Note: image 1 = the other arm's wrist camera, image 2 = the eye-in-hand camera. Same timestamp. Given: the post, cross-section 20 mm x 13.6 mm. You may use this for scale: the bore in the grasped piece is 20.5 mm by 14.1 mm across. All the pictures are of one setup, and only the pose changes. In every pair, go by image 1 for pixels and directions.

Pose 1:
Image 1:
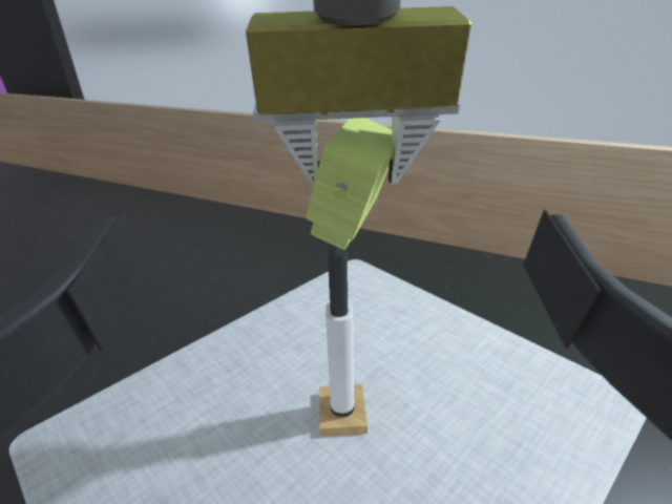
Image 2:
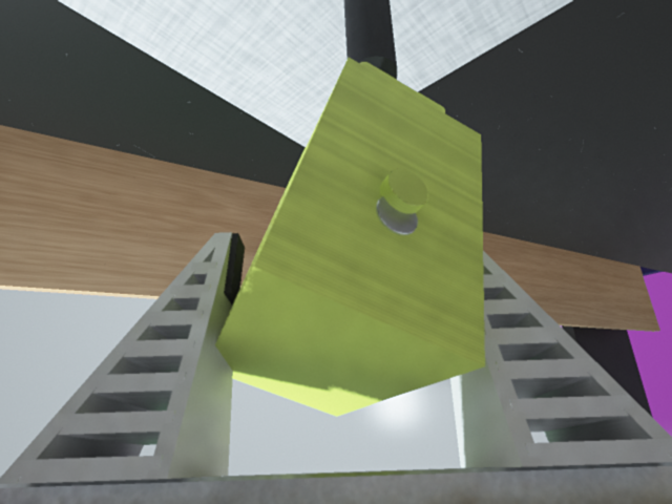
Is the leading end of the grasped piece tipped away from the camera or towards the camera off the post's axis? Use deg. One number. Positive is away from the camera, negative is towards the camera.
18
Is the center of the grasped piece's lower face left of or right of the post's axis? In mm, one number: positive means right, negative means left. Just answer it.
-0.2
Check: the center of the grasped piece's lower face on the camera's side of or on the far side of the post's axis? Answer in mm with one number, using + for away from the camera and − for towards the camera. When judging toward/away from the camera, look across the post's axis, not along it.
2.3
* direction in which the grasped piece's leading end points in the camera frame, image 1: [-0.24, 0.65, 0.72]

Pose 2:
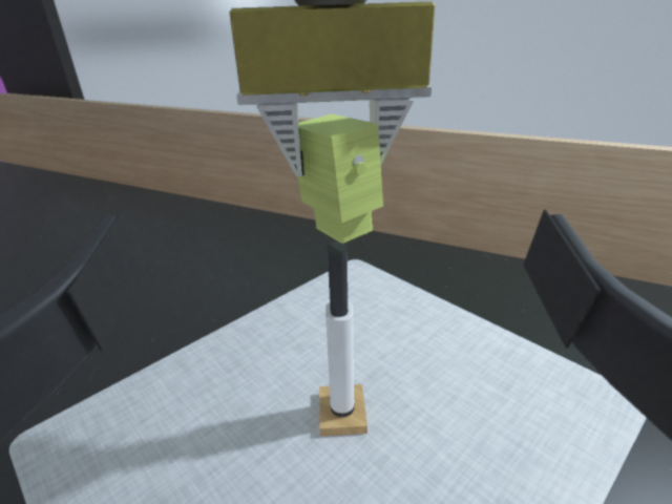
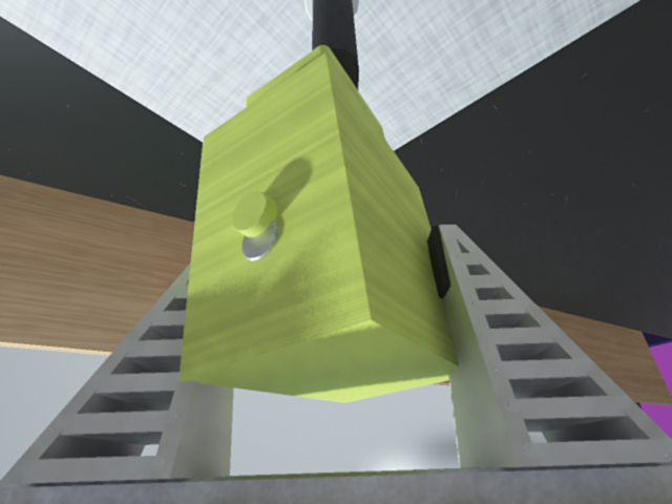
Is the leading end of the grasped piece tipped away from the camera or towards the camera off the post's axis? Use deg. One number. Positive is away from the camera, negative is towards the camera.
0
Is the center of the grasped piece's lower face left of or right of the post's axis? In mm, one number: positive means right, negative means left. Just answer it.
5.2
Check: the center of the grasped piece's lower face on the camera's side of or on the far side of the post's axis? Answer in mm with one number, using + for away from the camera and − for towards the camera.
0.3
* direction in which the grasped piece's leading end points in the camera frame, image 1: [0.11, 0.86, 0.51]

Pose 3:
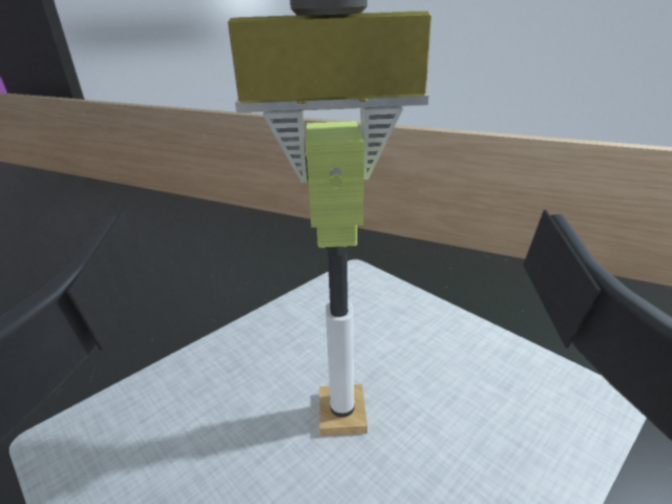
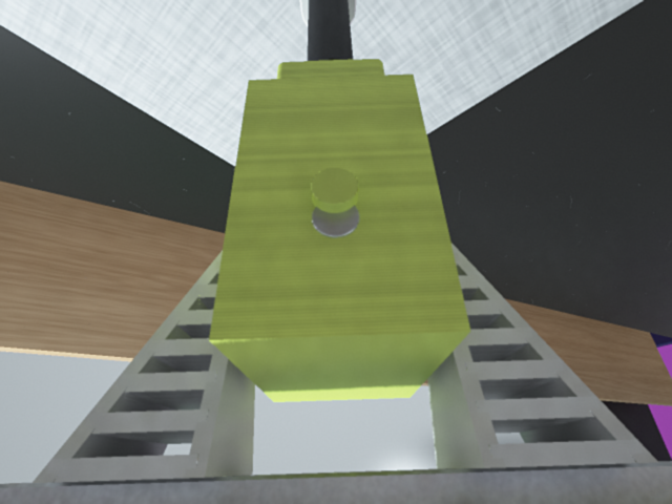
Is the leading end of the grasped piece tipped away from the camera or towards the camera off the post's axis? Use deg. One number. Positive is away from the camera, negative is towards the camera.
0
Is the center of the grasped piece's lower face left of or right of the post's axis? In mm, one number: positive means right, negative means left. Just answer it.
0.0
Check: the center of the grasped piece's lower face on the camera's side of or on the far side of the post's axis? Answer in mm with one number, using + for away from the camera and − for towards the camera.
0.0
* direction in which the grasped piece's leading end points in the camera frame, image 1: [0.03, 0.86, 0.50]
